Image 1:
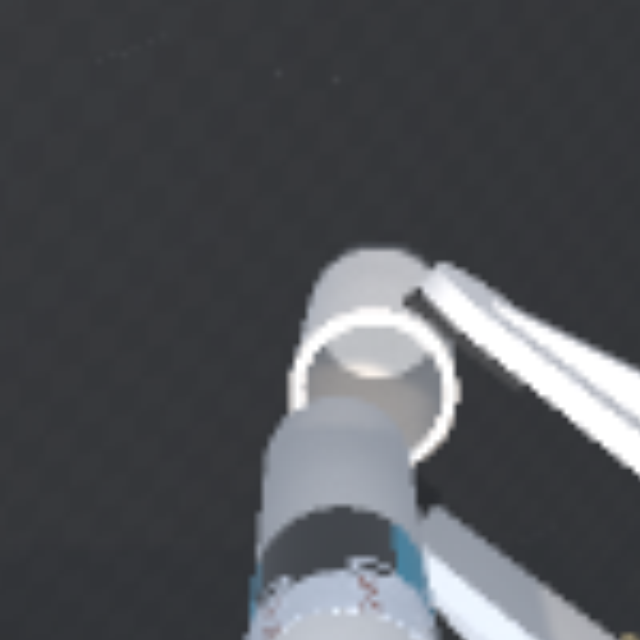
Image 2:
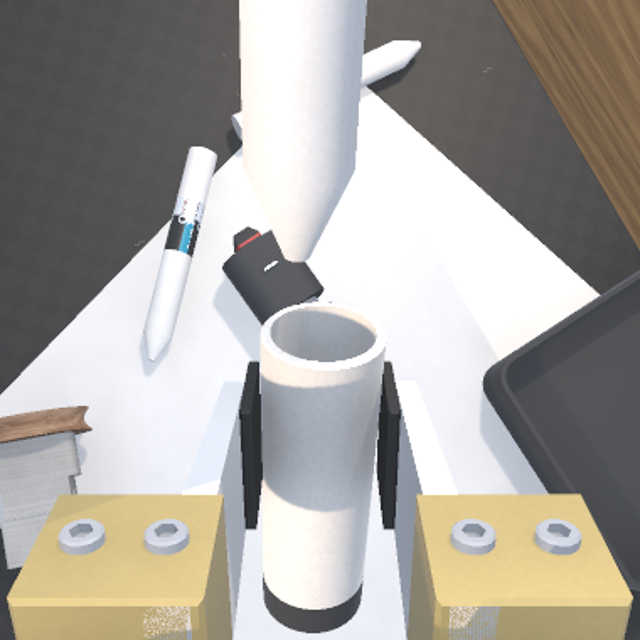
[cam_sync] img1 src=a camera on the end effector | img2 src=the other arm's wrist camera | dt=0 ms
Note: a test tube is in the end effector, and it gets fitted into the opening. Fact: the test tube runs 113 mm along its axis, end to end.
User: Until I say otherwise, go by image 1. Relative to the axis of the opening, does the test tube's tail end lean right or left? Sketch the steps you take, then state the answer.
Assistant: Tip at (337, 436)
50 mm back along its center line: (340, 569)
If it were straight, that would be at (320, 558)
The difference has a component of 20.1 px right
At about 11.49 px/mm, that's 20.1 / 11.49 = 1.7 mm
Its tail end leans asin(1.7 / 50) = 2° that way, so its tip points left
So: Right

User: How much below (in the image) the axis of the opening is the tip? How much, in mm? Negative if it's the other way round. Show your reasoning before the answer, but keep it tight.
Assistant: Tip at (337, 436), opening at (373, 393)
Gap along the axis ≈ 11.7 mm
Pushed straight in, it lands at (340, 414)
Its miss has a component of 21.6 px down in the image
Scale that way ≈ 8.71 px/mm
Offset = 21.6 / 8.71 = 2.5 mm
So: 2.5

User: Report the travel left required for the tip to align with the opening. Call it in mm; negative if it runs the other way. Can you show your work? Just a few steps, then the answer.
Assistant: Tip at (337, 436), opening at (373, 393)
Gap along the axis ≈ 11.7 mm
Pushed straight in, it lands at (340, 414)
Its miss has a component of 33.1 px left
Scale that way ≈ 8.89 px/mm
Offset = 33.1 / 8.89 = 3.7 mm
So: -3.7

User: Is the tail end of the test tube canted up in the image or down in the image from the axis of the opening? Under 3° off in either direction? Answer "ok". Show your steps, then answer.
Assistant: Tip at (337, 436)
50 mm back along its center line: (340, 569)
If it were straight, that would be at (320, 558)
The difference has a component of 11.0 px down in the image
At about 11.1 px/mm, that's 11.0 / 11.1 = 1.0 mm
Its tail end leans asin(1.0 / 50) = 1° that way, so its tip points up in the image
So: ok
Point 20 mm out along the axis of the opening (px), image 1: (370, 430)
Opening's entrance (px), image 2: (323, 332)
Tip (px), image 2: (297, 255)
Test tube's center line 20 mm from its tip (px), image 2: (300, 115)
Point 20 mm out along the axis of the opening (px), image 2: (329, 205)
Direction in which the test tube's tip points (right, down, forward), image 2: [-0.04, 0.78, 0.63]
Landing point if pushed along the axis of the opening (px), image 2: (295, 326)
